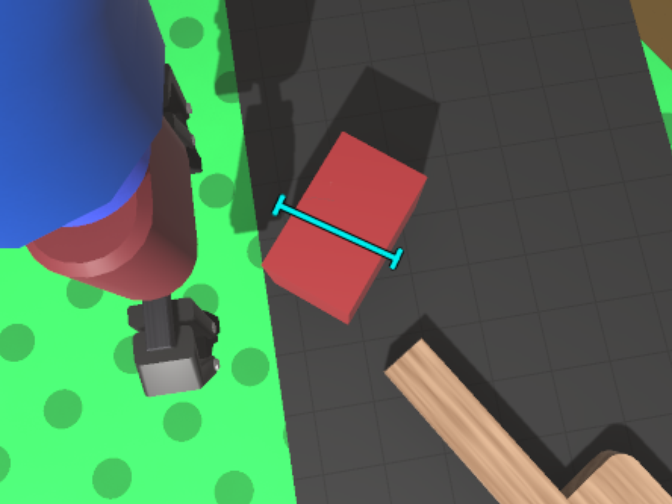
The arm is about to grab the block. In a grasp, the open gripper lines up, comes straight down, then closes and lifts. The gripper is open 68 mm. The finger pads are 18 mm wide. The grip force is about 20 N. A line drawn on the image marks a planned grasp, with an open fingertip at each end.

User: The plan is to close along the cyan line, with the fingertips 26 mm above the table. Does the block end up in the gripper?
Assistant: Yes.
